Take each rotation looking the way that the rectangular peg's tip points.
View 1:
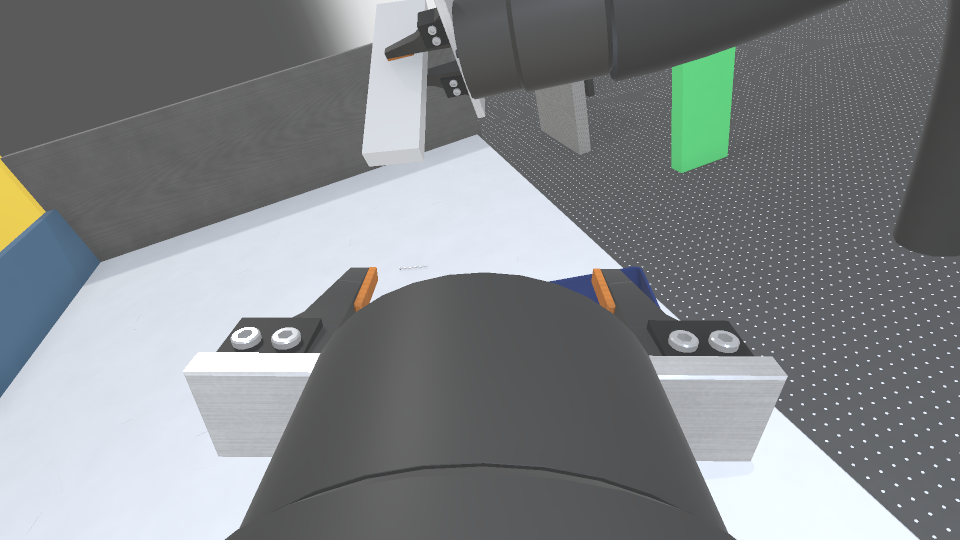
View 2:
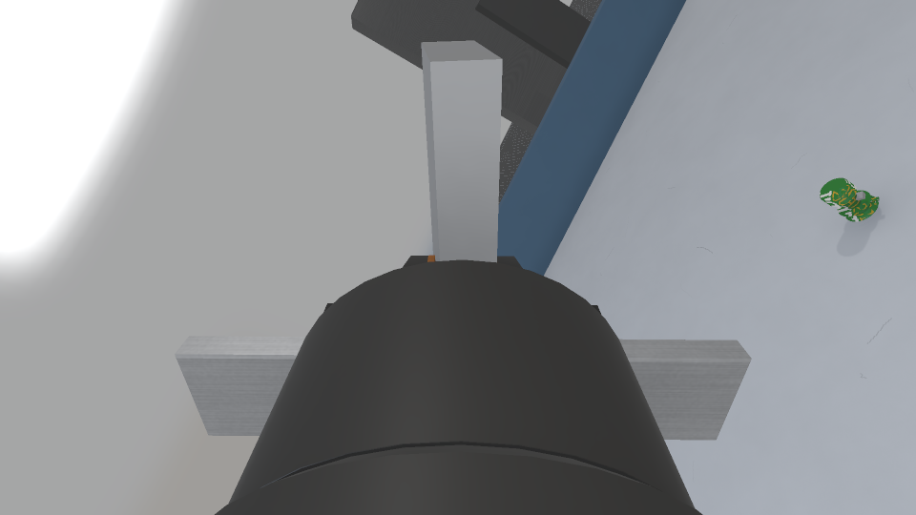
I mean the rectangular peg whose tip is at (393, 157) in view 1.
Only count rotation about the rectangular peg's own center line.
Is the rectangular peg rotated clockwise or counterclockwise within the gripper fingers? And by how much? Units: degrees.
7° counterclockwise
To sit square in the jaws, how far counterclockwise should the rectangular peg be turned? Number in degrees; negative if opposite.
-7
